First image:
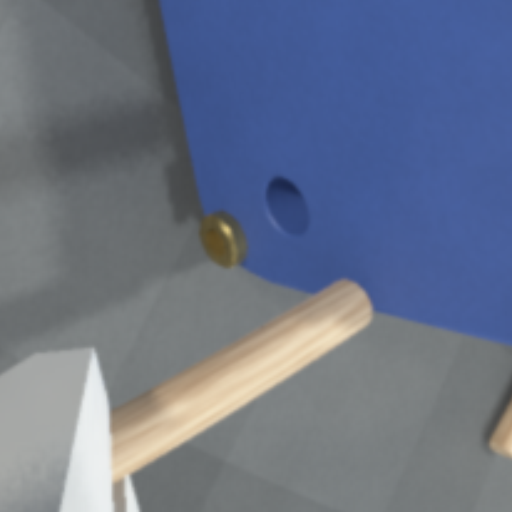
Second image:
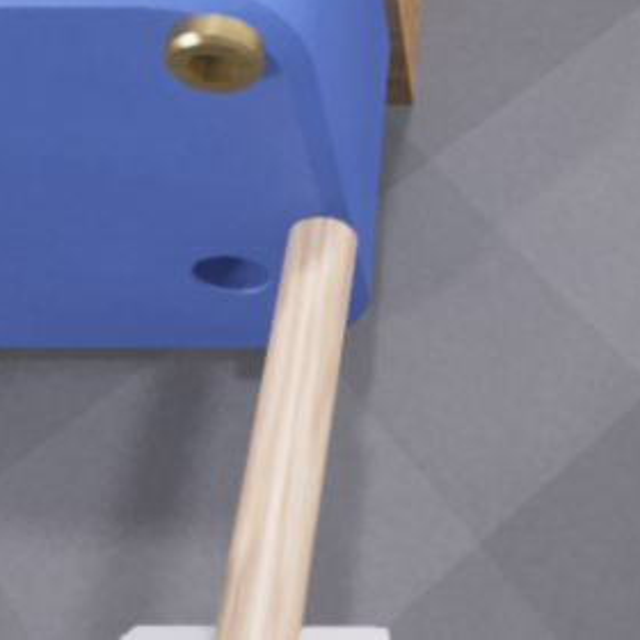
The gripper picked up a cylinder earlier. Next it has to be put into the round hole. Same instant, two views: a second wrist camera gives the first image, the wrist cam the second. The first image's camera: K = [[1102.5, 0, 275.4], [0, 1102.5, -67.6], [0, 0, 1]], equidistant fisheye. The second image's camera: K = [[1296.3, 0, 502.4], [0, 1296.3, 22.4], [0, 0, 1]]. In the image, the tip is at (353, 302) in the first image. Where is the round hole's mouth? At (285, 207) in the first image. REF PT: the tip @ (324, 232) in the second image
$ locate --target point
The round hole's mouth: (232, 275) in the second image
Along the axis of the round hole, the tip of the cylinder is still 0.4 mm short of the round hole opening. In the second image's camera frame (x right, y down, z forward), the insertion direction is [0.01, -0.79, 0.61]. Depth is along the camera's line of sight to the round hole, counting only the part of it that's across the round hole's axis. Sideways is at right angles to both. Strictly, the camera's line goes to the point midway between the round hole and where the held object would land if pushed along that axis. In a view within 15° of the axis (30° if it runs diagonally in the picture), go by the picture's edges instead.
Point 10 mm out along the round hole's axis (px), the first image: (209, 243)
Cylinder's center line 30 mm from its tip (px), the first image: (120, 442)
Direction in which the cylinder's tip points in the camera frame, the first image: [0.67, -0.16, 0.72]
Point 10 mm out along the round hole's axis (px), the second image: (214, 390)
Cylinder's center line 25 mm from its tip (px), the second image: (271, 553)
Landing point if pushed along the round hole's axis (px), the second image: (324, 228)
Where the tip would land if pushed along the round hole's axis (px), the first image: (356, 300)

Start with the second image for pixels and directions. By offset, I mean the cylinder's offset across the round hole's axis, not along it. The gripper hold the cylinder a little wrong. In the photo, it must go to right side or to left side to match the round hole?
Left side

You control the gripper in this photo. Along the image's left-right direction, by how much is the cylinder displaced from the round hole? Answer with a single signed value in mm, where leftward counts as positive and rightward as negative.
-7 mm

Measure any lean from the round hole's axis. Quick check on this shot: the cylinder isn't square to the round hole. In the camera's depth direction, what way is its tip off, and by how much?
Away from the camera, 4.9°

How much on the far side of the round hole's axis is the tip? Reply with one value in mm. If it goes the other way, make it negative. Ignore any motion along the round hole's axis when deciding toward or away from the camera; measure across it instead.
-10
